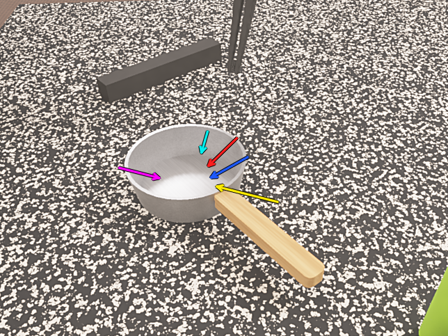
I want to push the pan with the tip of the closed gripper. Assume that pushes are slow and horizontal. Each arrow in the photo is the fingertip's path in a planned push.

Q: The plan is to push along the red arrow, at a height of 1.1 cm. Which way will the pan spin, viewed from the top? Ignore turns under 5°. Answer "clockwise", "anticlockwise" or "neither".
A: neither
